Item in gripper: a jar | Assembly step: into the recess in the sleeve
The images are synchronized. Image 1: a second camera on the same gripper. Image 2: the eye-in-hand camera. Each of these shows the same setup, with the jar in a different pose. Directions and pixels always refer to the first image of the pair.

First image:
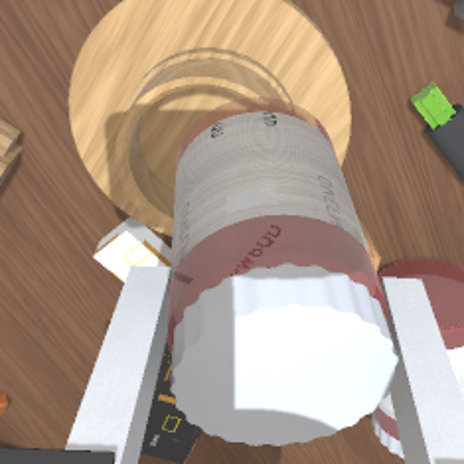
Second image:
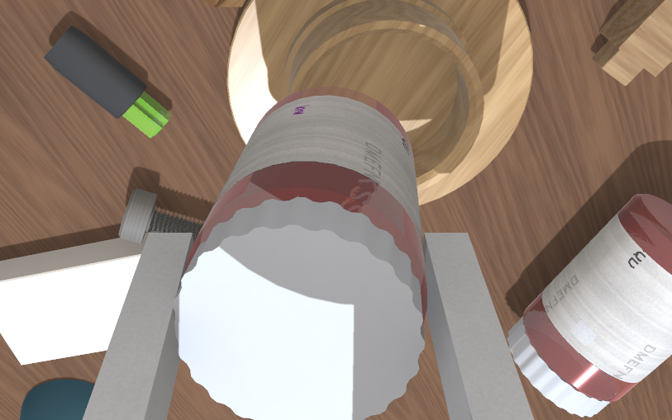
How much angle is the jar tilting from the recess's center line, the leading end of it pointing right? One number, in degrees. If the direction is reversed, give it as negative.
-7
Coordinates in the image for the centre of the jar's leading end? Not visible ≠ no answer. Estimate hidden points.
(256, 166)

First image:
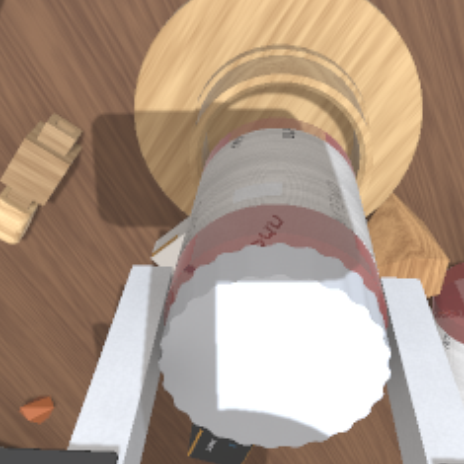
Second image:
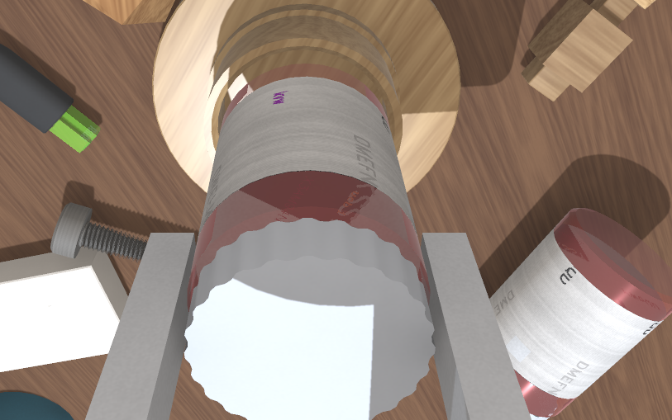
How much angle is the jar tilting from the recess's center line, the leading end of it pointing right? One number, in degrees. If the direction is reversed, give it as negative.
1
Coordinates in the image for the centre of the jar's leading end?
(278, 188)

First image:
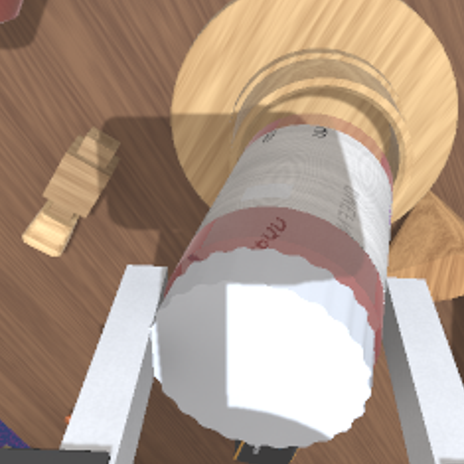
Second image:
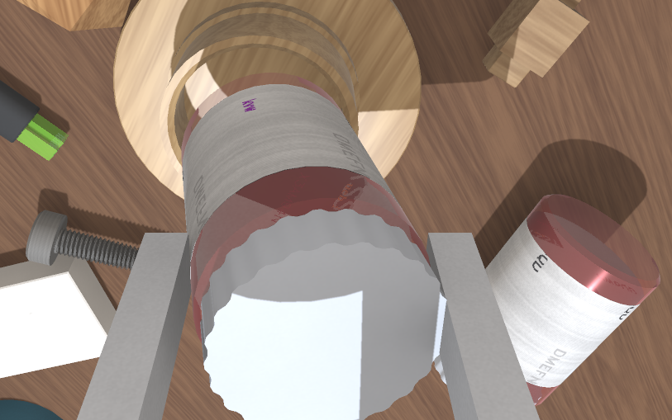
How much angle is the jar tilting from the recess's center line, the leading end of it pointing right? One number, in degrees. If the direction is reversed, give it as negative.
12
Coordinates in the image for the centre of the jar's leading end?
(314, 184)

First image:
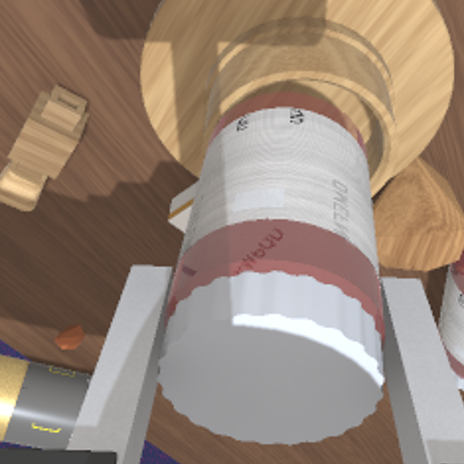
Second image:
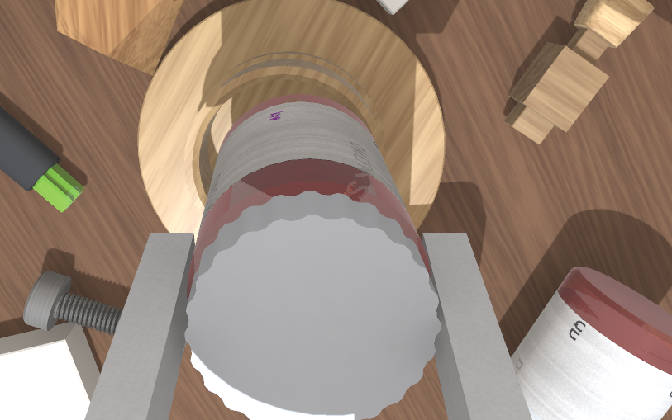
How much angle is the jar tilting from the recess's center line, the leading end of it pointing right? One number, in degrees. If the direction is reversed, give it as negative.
3
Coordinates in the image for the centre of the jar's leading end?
(286, 160)

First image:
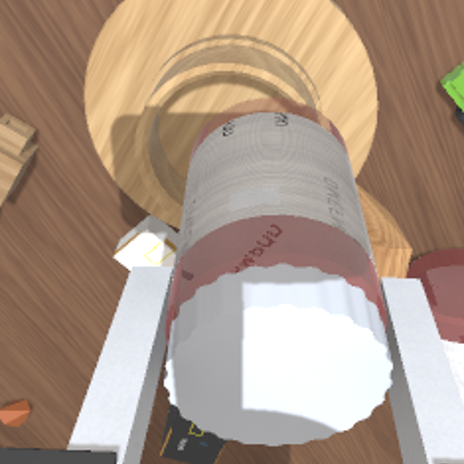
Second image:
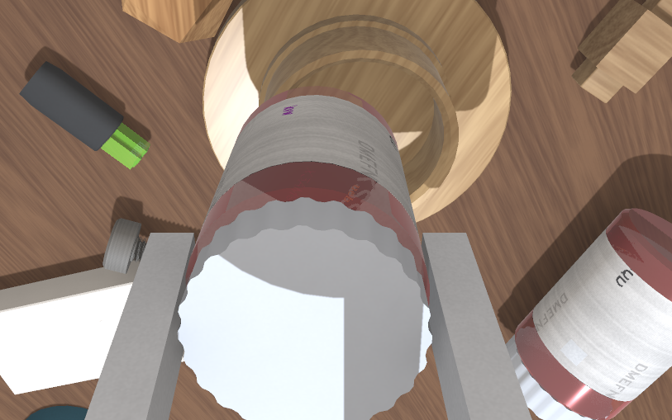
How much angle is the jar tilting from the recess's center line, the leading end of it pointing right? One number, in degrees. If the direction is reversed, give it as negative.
-3
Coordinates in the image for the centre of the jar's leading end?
(269, 166)
